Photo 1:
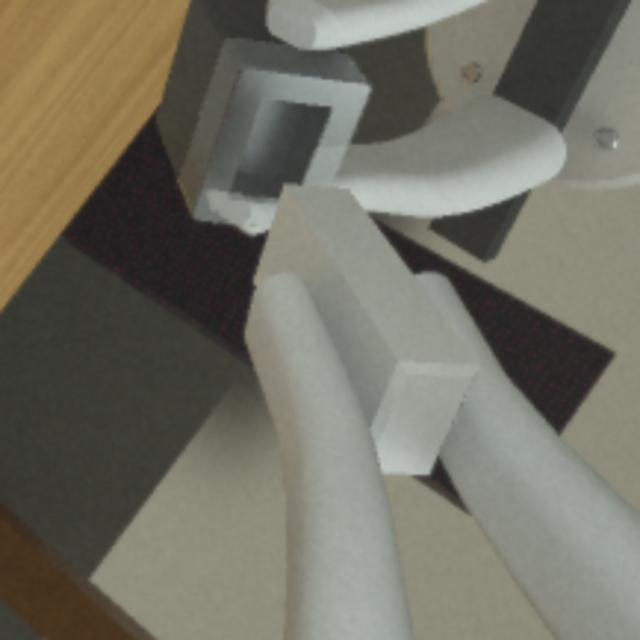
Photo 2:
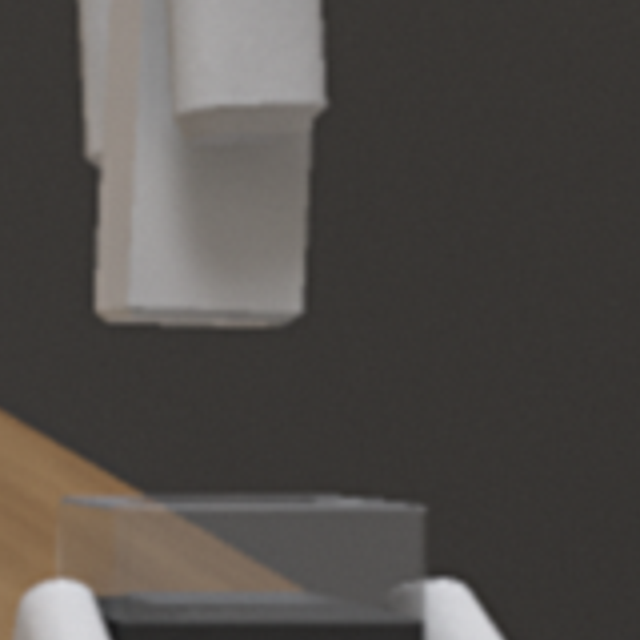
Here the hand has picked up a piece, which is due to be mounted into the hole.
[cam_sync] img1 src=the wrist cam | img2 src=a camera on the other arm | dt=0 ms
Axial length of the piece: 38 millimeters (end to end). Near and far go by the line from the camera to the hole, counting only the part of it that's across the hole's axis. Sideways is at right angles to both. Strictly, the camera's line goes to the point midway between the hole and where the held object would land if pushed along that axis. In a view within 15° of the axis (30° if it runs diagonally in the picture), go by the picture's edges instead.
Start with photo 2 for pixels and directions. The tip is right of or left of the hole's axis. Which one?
Left
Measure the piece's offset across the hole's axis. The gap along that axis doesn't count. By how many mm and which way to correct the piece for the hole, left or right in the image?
3.1 mm right
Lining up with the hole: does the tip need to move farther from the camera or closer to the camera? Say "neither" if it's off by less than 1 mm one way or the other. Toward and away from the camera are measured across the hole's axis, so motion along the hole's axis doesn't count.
neither
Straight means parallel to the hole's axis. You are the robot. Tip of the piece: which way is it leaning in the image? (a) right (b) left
b
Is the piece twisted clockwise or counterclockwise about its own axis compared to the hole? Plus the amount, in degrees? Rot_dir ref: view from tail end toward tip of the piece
2.3° counterclockwise
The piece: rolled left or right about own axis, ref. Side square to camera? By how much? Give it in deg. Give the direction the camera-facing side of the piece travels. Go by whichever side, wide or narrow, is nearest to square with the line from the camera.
22.0° right
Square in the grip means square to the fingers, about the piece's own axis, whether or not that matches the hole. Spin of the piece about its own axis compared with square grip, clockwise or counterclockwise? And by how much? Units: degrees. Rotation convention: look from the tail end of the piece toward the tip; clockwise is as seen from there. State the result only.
6.0° clockwise
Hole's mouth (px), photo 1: (278, 154)
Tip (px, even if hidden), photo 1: (297, 232)
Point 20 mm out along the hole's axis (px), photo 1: (320, 230)
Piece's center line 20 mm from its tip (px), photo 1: (353, 321)
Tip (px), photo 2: (194, 322)
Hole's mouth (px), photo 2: (229, 501)
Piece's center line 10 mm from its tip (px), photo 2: (199, 214)
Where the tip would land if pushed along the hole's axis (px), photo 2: (194, 500)
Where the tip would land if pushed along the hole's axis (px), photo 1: (265, 169)
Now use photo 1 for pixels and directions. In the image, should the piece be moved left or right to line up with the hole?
Right
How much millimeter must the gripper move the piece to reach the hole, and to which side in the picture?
2.8 mm to the right
